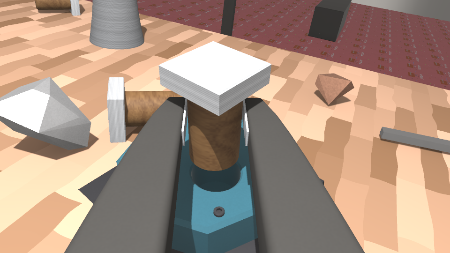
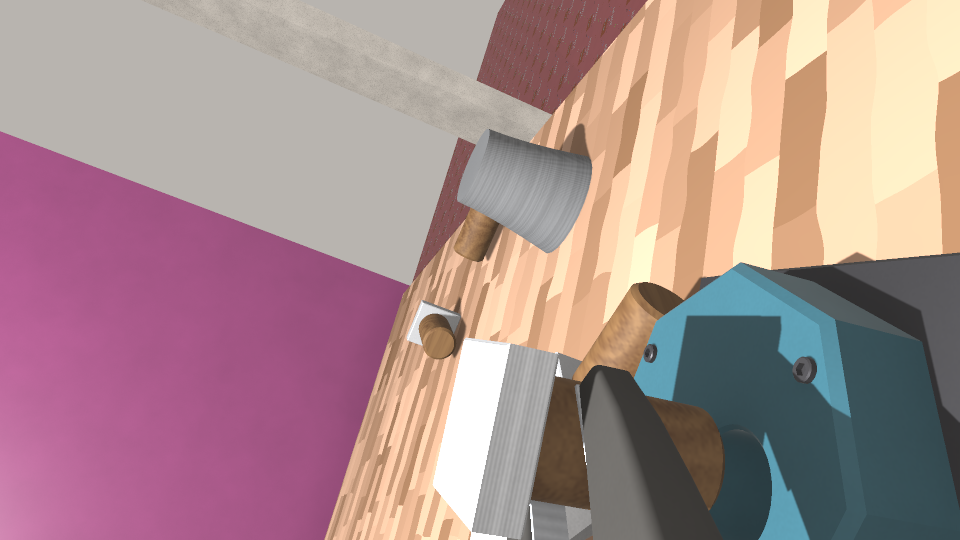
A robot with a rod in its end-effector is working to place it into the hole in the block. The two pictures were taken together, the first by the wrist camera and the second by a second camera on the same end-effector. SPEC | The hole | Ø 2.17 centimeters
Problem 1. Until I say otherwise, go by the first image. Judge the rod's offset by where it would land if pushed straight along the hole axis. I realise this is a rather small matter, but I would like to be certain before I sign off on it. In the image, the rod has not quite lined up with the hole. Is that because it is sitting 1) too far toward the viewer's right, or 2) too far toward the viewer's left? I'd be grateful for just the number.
2
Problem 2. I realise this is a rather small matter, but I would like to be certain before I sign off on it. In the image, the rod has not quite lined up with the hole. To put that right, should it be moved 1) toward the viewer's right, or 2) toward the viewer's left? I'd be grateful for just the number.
1
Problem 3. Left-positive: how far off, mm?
0.9 mm
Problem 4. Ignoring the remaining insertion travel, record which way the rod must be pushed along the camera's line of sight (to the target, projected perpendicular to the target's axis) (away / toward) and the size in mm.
Toward, 4.2 mm
